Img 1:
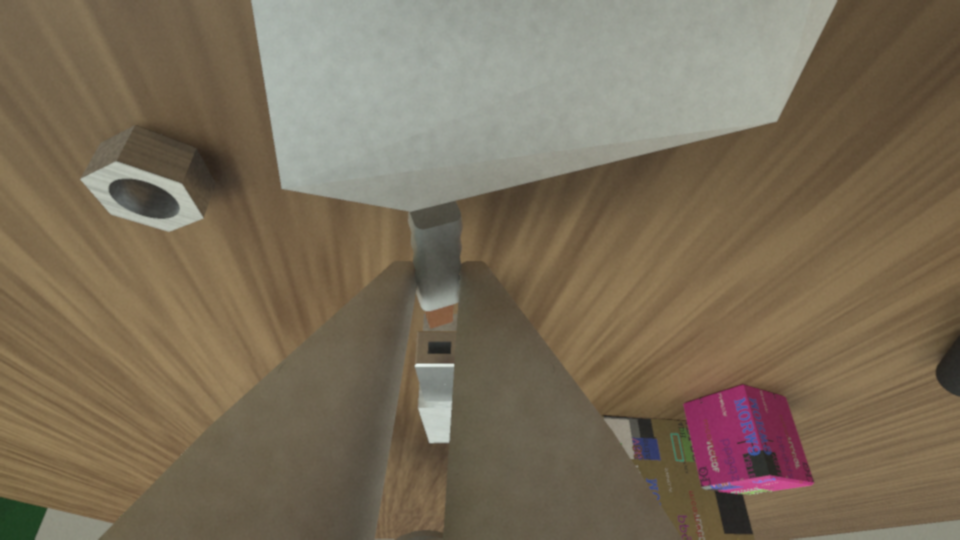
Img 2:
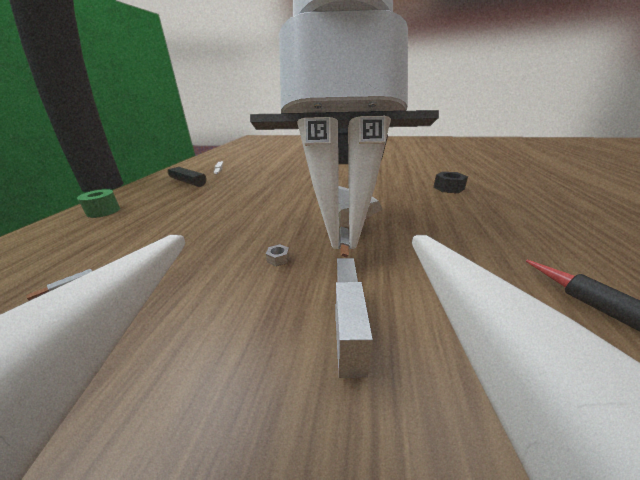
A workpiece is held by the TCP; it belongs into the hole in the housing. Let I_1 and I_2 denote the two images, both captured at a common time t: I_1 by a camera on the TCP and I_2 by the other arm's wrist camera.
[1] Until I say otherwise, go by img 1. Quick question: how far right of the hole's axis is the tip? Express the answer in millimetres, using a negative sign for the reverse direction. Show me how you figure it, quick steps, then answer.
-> Tip at (439, 320), hole at (439, 347)
Gap along the axis ≈ 10.7 mm
Pushed straight in, it lands at (442, 342)
Its miss has a component of 3.7 px right
Scale that way ≈ 4.6 px/mm
Offset = 3.7 / 4.6 = 0.8 mm
Answer: 0.8

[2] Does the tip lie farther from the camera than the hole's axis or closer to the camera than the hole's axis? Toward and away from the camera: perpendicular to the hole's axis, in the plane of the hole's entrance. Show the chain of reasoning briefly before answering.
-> Img 1: tip at (439, 320), hole at (439, 347)
Img 2: tip at (344, 255), hole at (345, 263)
Let g be the gap along the axis, d the offset away from img 1's camera, and s the offset to the right in img 1
s ≈ 0.8 mm
In img 1 it looks 5.3 mm out along the axis: 0.4 g + 0.92 d - 0.01 s = 5.3
In img 2 it looks 5.3 mm out along the axis: 0.59 g - 0.77 d - 0.24 s = 5.3
Solving: g = 10.7 mm, d = 1.1 mm
Answer: Farther

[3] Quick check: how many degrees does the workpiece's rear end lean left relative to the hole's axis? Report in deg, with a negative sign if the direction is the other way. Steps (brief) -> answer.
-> Tip at (439, 320)
30 mm back along its center line: (435, 232)
If it were straight, that would be at (427, 231)
The difference has a component of 8.6 px right
At about 6.65 px/mm, that's 8.6 / 6.65 = 1.3 mm
Its rear end leans asin(1.3 / 30) = 2° that way, so its tip points left
Answer: -2

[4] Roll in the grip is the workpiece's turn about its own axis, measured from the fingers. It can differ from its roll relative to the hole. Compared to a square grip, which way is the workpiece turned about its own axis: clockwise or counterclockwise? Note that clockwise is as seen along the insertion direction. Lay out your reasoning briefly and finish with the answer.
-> Across its tip, its midline runs from (430, 323) to (448, 317)
Square in the fingers, that would run from (429, 320) to (449, 320)
So it's rolled about 20° counterclockwise
Answer: Counterclockwise

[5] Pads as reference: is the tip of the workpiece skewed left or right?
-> Left

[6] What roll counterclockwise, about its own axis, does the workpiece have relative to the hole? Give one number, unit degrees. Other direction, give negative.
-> 20

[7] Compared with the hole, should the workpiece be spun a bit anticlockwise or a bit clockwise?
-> clockwise
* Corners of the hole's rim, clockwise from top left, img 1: (428, 341), (451, 341), (451, 354), (427, 354)
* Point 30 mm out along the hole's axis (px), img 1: (428, 275)
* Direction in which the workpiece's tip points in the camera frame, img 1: [-0.05, 0.53, 0.85]
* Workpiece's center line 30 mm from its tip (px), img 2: (343, 233)
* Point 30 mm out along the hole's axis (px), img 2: (342, 239)
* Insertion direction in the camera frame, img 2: [-0.01, 0.51, -0.86]
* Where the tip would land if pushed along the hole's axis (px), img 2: (346, 265)
